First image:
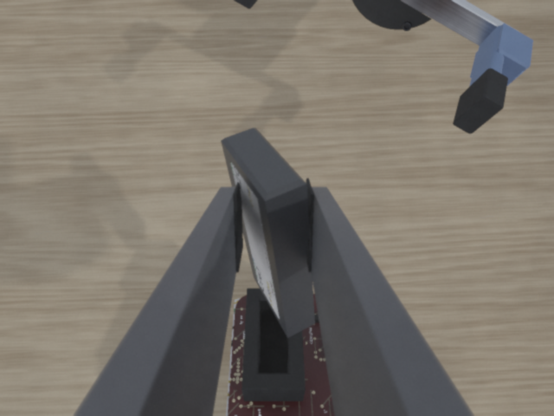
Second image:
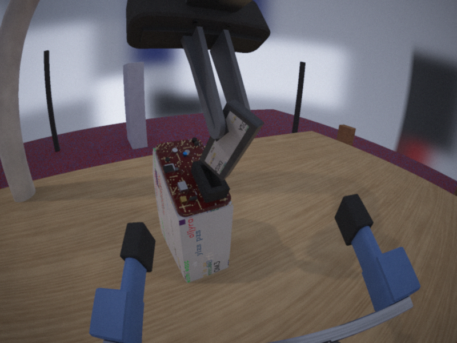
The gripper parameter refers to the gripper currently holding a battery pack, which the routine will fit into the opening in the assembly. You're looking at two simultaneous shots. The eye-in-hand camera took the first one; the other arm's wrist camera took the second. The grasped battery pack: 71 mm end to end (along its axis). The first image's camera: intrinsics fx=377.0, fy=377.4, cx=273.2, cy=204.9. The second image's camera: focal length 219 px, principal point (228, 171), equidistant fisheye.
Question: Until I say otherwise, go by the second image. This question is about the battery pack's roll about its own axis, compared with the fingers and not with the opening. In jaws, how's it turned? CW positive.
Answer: -26°

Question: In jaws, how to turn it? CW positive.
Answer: +26°

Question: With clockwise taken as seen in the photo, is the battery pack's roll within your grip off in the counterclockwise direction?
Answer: Yes

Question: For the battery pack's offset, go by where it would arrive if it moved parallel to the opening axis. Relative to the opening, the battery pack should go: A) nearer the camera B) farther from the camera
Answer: B

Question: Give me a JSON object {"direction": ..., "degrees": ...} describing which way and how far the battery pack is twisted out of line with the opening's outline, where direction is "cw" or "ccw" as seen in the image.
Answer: {"direction": "ccw", "degrees": 27}

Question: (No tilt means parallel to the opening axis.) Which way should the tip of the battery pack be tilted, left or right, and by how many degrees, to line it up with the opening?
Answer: Right, 8 degrees

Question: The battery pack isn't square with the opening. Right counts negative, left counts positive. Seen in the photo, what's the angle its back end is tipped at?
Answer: -8°
